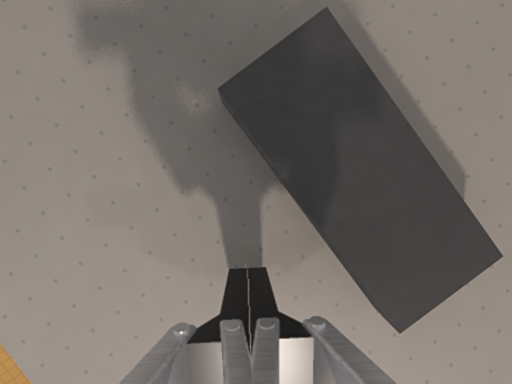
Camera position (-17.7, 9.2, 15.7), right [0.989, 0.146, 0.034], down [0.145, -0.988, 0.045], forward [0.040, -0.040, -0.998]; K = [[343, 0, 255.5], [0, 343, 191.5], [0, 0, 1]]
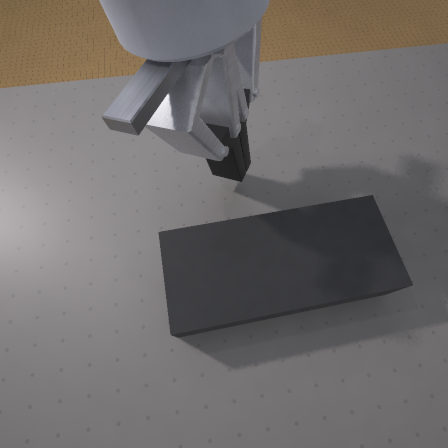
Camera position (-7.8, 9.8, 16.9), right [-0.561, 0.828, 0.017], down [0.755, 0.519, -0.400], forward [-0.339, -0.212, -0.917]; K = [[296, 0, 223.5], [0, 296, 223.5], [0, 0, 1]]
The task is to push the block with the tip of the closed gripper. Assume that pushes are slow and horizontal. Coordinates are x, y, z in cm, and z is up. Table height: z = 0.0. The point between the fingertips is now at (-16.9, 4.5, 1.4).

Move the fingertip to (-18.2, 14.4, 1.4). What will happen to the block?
It slides, and turns clockwise by about 20° (seen from above).
